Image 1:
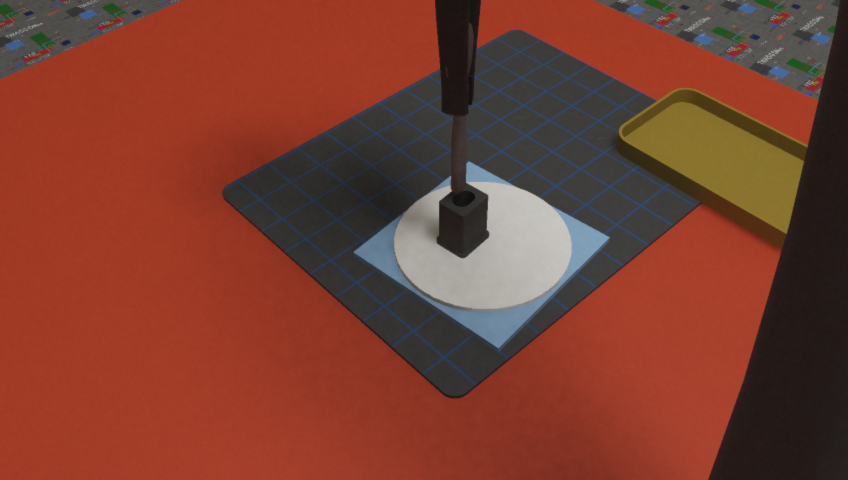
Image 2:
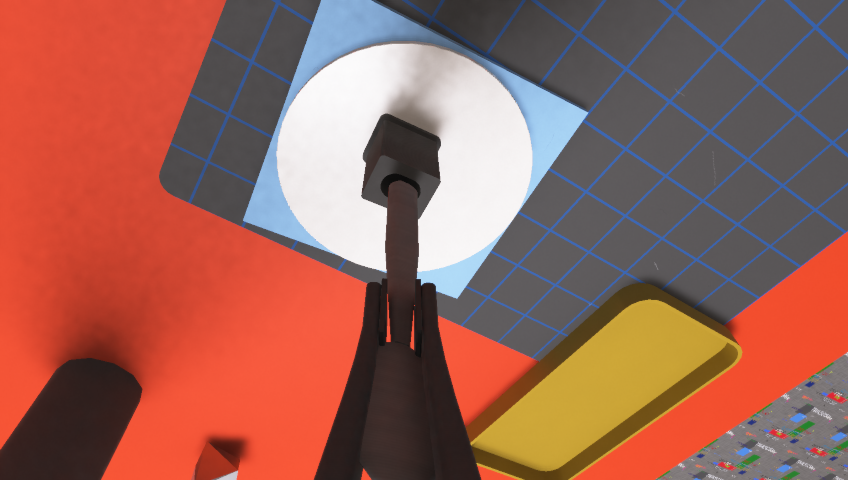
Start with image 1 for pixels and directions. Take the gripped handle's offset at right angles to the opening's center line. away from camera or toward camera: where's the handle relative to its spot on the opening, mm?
away from camera, 2.0 mm

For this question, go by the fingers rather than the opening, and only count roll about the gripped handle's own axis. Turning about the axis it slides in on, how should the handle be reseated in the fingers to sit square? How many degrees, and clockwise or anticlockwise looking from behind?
24.3 degrees anticlockwise

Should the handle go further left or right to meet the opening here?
right

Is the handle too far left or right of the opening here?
left
